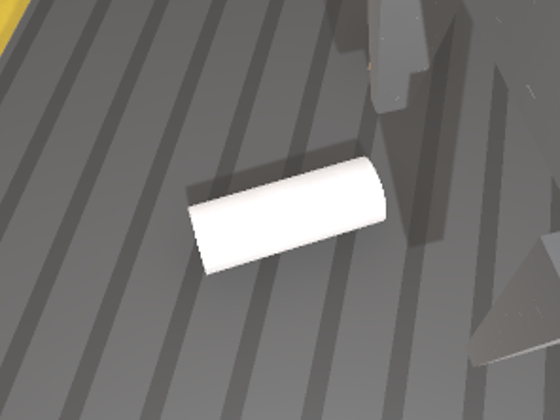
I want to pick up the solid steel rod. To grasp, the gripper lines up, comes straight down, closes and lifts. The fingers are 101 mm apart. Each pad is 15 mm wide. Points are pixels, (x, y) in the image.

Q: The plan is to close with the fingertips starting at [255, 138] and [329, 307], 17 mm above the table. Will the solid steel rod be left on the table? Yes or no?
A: No
